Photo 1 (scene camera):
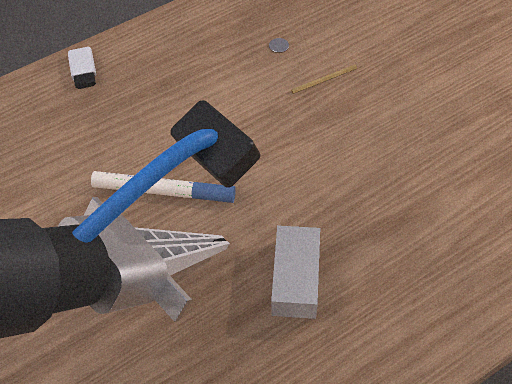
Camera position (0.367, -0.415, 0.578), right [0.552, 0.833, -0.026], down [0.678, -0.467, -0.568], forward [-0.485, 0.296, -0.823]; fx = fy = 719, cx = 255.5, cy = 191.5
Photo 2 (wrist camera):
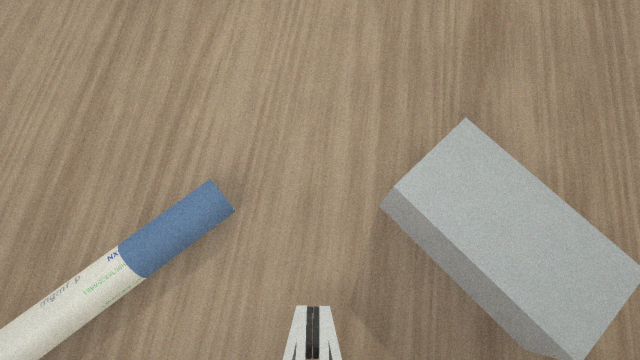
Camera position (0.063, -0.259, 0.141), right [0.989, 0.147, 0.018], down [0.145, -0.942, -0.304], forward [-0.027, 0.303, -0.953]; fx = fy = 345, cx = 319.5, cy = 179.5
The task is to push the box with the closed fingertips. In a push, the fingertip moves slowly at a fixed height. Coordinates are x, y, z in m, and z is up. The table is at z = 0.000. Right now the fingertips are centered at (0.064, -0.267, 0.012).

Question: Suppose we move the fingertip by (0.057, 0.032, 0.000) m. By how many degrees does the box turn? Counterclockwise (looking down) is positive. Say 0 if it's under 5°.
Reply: 0

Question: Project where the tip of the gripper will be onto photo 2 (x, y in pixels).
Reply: (477, 246)
